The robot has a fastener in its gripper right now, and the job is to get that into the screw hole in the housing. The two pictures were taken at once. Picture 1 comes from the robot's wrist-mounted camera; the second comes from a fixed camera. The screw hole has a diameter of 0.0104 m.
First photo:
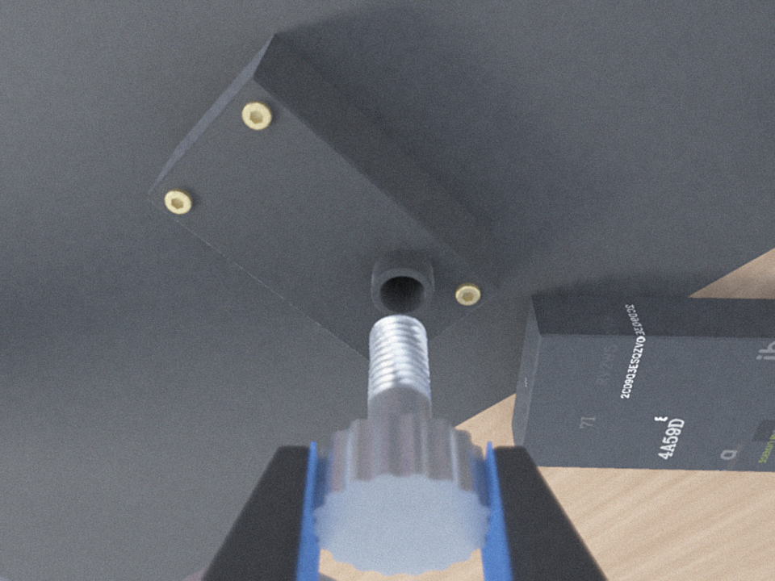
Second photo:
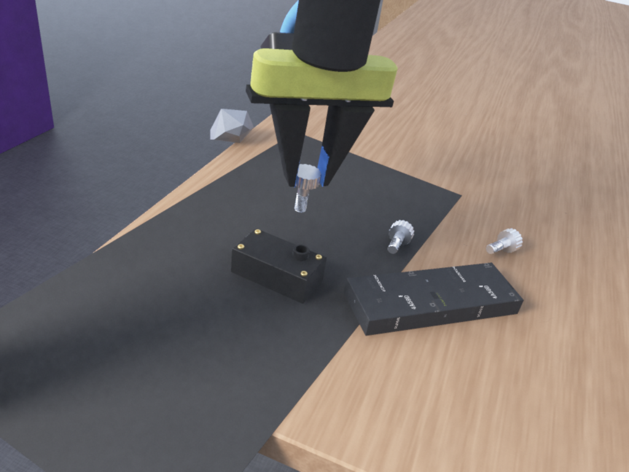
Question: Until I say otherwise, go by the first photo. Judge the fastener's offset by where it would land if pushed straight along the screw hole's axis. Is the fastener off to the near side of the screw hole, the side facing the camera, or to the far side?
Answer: near
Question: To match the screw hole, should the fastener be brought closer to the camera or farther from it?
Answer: Farther
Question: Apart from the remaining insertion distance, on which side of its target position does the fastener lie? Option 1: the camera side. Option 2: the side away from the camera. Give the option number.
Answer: 1
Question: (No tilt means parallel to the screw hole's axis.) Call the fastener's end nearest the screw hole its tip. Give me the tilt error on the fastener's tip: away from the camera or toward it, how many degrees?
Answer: Toward the camera, 2°
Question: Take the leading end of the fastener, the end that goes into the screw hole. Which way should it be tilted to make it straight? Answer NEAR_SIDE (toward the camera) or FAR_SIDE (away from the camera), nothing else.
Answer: FAR_SIDE
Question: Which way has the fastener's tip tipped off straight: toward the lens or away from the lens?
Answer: Toward the lens, by 2°.
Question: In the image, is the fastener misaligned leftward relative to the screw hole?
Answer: Yes
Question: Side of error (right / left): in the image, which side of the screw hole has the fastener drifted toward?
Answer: Left
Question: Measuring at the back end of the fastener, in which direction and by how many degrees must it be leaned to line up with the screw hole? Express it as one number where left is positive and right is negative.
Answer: +2°
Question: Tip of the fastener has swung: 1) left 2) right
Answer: 1
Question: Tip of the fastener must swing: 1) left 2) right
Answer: 2
